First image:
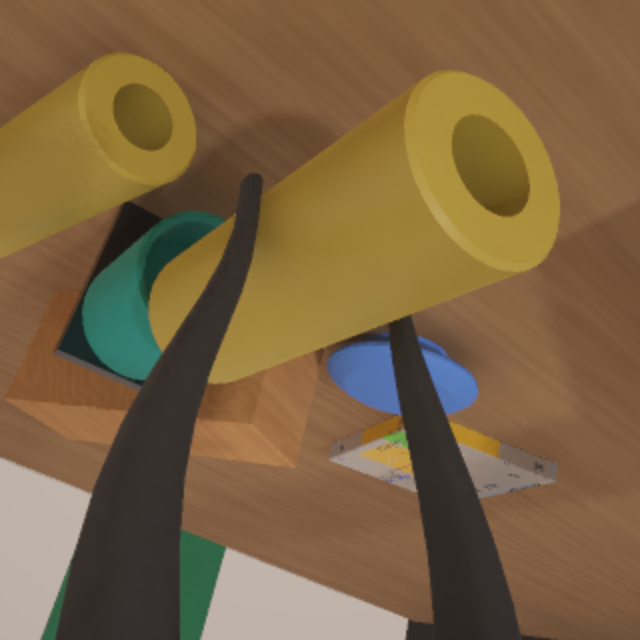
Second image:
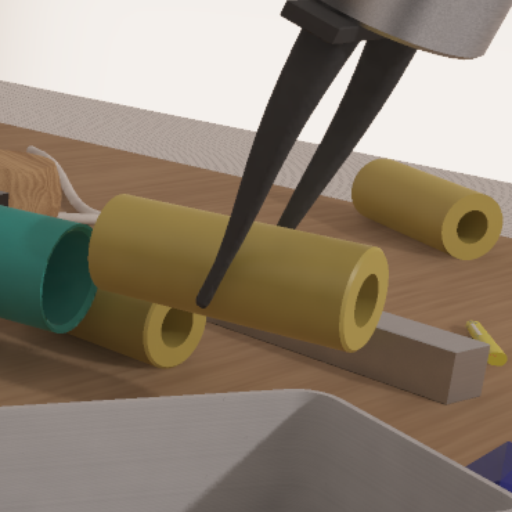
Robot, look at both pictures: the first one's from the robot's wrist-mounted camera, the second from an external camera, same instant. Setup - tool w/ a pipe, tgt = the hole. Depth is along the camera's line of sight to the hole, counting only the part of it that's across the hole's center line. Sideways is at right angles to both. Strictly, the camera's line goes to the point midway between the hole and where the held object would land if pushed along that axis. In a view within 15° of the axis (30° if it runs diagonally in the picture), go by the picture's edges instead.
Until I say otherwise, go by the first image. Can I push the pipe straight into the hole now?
No. Move the pipe 10.8 mm up in the image and 15.7 mm farther from the camera. Then slide it straight in.
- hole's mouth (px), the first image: (205, 278)
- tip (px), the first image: (213, 315)
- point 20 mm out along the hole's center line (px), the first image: (235, 258)
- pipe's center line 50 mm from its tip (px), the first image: (311, 261)
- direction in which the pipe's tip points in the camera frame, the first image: [-0.58, 0.33, 0.75]
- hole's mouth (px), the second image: (71, 278)
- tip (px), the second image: (115, 242)
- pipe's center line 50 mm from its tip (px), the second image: (226, 268)
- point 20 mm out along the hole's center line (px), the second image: (113, 289)
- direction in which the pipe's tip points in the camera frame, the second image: [-0.78, -0.25, 0.58]
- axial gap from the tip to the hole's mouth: 18.2 mm
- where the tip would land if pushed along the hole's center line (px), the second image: (76, 233)
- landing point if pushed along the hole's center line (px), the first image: (186, 330)
